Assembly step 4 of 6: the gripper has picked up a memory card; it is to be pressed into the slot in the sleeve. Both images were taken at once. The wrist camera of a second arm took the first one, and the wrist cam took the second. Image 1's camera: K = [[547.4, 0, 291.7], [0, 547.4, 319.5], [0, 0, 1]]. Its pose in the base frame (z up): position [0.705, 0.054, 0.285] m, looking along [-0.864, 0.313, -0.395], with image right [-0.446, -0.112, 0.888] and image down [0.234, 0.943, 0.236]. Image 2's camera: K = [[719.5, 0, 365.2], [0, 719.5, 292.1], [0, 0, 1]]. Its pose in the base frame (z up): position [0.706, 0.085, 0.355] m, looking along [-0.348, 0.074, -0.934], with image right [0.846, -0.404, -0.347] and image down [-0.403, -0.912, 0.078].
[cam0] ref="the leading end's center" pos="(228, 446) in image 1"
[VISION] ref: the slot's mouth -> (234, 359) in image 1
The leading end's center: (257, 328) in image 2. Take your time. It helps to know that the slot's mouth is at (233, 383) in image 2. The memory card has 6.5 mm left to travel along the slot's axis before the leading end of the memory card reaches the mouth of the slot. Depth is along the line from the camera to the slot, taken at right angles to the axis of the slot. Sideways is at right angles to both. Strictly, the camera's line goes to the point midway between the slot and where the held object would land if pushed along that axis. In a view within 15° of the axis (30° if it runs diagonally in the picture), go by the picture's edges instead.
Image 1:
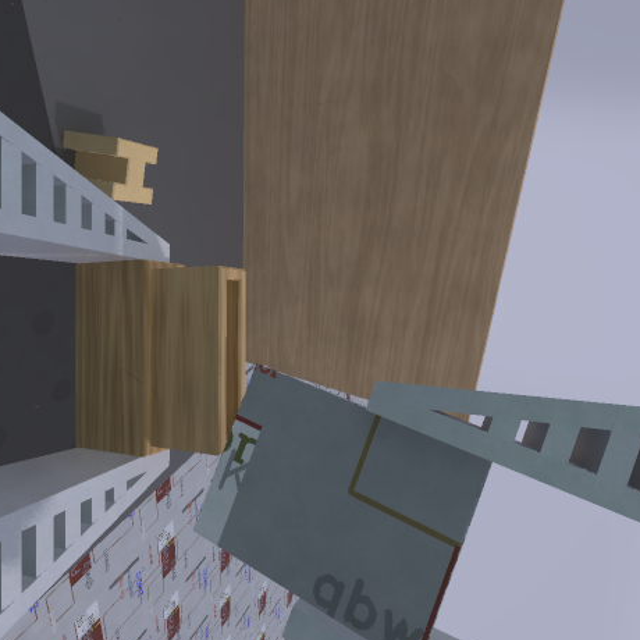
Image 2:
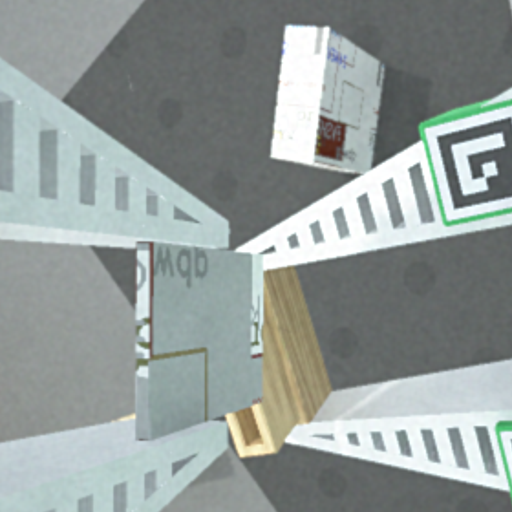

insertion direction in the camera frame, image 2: [0.24, -0.30, 0.92]

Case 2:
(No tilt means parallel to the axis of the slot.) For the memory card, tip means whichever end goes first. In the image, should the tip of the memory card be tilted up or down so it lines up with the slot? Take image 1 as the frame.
down
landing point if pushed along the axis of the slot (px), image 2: (271, 315)
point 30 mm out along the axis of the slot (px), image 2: (145, 470)

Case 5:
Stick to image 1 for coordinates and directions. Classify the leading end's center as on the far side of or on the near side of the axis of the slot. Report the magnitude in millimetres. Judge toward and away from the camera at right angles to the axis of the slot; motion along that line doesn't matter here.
near side, 9.4 mm

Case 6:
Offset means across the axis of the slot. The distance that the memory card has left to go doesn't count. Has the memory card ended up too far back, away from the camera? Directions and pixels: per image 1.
No

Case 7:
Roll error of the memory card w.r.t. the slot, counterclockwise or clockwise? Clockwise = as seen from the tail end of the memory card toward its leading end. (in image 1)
clockwise

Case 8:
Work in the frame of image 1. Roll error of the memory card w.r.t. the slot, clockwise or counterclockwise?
clockwise
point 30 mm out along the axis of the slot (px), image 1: (419, 366)
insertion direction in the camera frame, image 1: [-0.89, 0.00, 0.46]
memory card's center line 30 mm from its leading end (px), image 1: (438, 553)
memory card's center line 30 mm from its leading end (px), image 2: (152, 340)
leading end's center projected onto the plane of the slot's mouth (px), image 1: (189, 441)

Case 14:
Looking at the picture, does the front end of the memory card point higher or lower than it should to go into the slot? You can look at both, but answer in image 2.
lower

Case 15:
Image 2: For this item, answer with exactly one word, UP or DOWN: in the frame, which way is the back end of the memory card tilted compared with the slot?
UP
